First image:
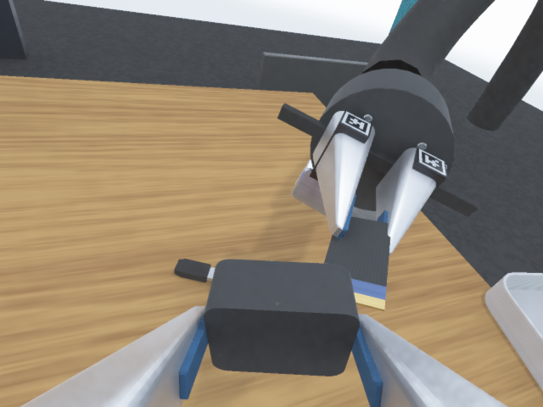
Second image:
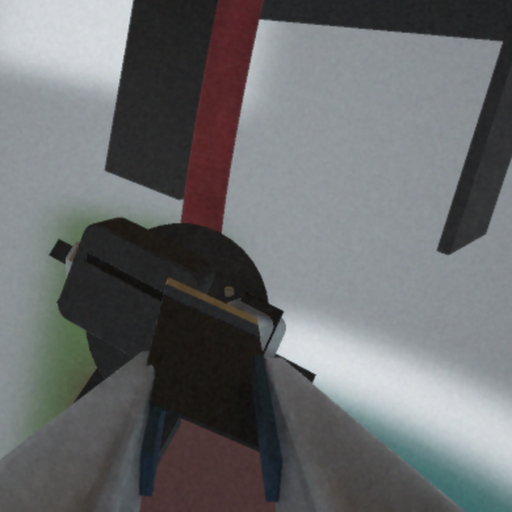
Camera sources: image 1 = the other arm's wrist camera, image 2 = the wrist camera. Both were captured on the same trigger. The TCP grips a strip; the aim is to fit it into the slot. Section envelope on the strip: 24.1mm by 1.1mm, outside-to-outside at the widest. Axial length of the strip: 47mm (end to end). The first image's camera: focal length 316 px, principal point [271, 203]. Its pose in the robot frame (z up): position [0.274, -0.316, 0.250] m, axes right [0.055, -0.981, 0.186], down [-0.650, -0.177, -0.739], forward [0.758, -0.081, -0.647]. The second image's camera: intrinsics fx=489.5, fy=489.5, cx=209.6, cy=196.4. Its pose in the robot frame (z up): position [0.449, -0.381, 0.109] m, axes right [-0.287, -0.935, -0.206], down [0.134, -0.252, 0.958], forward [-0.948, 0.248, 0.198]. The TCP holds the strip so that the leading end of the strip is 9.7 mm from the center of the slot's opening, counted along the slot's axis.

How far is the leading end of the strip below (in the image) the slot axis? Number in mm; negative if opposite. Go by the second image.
1
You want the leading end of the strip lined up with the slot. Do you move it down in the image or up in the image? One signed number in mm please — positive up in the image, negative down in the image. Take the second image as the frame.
1
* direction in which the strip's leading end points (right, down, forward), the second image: [0.01, -0.22, 0.98]
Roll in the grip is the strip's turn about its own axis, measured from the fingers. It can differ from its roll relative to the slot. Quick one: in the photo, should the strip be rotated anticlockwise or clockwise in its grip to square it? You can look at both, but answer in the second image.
It should be rotated anticlockwise in its grip.
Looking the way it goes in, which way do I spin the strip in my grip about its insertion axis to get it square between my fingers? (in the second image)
Counterclockwise
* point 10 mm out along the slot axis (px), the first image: [274, 279]
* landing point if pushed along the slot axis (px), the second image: [222, 289]
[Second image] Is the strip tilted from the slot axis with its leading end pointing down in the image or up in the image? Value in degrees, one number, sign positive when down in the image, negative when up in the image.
-8
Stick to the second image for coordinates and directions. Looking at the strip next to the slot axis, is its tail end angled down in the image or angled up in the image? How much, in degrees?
down, 8°
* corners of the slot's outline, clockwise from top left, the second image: [87, 253], [164, 293], [161, 301], [85, 260]
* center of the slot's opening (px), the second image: [124, 277]
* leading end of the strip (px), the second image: [212, 299]
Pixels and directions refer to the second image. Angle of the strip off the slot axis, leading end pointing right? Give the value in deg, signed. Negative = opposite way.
-15
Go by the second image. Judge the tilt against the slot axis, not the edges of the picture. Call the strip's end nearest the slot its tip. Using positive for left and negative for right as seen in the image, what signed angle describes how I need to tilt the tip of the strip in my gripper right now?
-15°
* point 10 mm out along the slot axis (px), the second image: [107, 286]
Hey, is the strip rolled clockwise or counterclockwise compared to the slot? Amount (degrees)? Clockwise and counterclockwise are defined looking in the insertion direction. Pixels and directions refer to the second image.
clockwise, 4°
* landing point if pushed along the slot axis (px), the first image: [353, 326]
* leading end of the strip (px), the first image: [348, 301]
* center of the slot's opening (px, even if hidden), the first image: [272, 304]
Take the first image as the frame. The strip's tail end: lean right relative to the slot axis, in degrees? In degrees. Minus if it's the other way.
17
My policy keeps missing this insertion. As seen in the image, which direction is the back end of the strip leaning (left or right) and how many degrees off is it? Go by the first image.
Right, 17 degrees
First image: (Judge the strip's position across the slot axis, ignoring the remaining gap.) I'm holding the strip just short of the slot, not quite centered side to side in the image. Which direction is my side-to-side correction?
Leftward.
